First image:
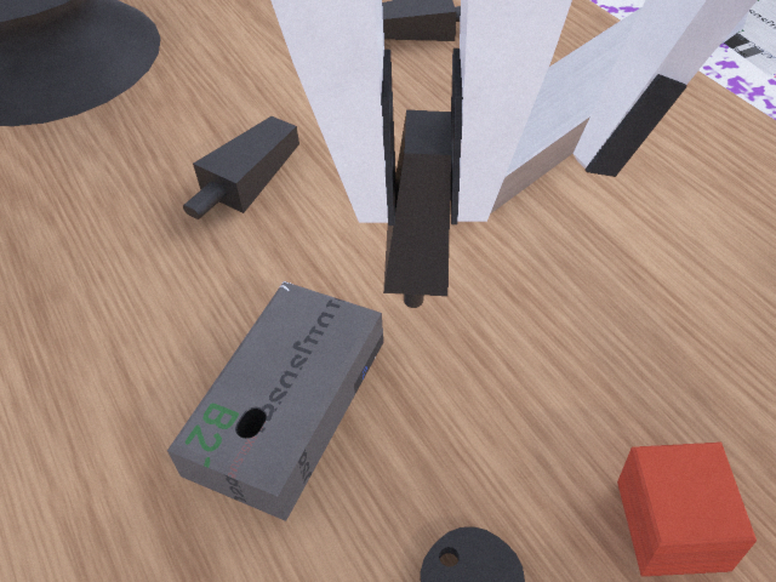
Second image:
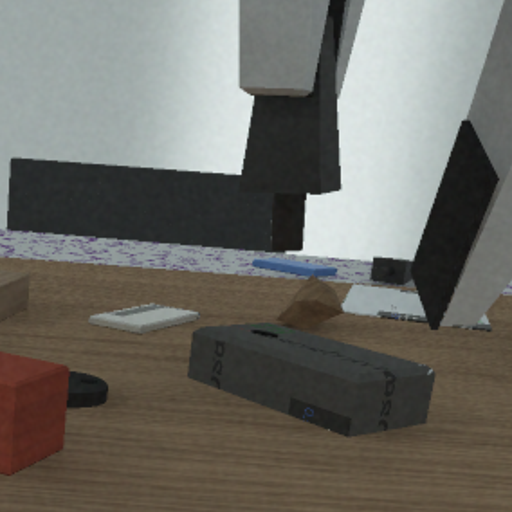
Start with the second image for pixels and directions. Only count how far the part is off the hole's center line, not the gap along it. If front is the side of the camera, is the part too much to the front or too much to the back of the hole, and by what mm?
Too much to the front, 38 mm.
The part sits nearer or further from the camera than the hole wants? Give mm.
Nearer, 38 mm.
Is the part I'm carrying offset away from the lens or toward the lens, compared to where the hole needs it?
It's offset toward the lens.
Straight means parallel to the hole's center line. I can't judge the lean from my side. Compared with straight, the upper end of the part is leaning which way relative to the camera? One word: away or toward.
toward
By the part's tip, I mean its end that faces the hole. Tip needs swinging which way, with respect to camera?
Toward the camera.
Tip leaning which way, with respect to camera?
Away from the camera.
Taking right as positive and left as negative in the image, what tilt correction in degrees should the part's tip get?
-5°
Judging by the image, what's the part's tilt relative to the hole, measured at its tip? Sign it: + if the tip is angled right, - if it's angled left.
5°
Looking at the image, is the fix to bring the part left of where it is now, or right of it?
The fix is to bring it left.
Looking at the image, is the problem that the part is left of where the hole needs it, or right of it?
It's right of it.
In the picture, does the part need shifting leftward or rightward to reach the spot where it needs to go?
It needs shifting leftward.
